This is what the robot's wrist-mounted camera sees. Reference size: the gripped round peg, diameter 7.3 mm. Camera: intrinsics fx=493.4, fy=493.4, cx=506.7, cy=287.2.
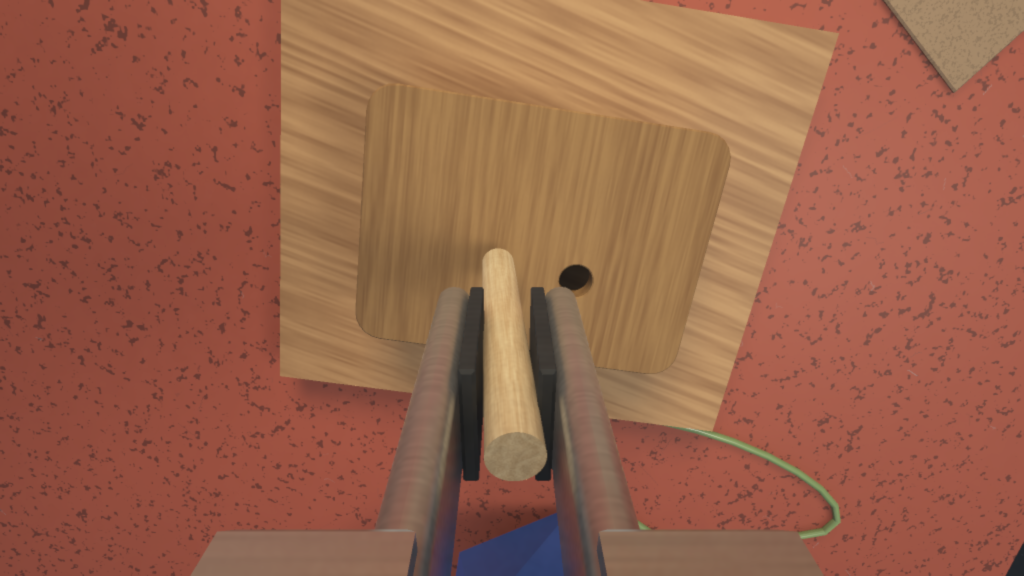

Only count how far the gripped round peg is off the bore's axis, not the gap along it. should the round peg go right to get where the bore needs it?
yes
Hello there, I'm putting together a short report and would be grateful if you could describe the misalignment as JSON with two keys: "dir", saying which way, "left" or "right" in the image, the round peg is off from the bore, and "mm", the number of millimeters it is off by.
{"dir": "left", "mm": 17.0}
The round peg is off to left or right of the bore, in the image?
Left
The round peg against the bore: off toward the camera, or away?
toward the camera
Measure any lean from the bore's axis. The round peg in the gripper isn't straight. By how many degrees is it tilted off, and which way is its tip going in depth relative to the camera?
6°, tip toward the camera
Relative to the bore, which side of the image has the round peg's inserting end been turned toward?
Left
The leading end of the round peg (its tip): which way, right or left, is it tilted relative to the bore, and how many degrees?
Left, 2°
